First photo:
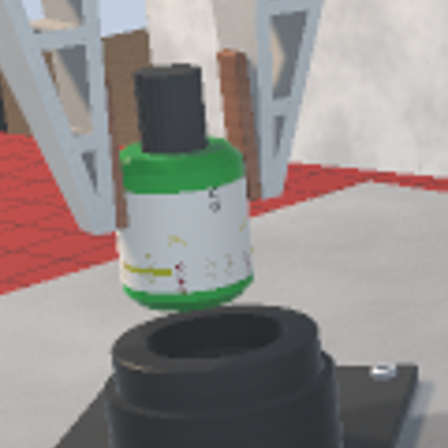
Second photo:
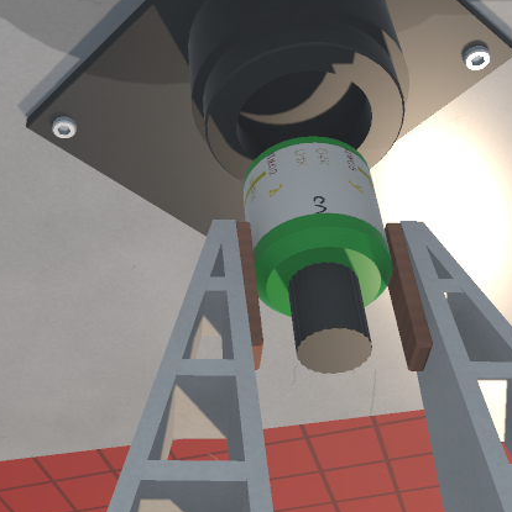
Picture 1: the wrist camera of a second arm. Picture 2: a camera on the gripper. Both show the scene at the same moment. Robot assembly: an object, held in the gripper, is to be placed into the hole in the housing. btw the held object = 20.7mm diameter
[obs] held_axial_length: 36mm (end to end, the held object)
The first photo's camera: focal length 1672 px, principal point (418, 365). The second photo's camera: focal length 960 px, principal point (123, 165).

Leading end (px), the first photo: (190, 295)
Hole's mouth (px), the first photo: (215, 335)
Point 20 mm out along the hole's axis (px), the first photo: (200, 212)
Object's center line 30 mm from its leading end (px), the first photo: (170, 108)
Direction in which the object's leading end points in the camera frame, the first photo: [0.05, 0.94, 0.34]
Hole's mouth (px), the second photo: (304, 124)
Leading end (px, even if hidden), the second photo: (304, 176)
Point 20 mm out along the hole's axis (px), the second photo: (320, 210)
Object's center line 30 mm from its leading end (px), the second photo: (328, 317)
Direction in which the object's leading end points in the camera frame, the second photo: [0.03, -0.67, 0.74]
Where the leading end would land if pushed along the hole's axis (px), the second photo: (301, 155)
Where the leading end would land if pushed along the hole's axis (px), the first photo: (194, 326)
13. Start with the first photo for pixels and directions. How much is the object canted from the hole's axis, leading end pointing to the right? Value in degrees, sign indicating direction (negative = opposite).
-1
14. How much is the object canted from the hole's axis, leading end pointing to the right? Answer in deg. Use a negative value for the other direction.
-1
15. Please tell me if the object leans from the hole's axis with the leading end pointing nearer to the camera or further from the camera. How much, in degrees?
Further, 1°
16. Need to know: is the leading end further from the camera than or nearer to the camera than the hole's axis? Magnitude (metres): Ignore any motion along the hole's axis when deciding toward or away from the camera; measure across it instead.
Further, 0.0061 m
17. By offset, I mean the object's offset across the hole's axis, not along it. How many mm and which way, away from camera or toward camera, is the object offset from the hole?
6.1 mm away from the camera.
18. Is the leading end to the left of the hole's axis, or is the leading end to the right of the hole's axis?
Left
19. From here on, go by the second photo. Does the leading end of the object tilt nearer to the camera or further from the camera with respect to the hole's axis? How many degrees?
Further, 1°
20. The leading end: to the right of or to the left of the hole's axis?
Left
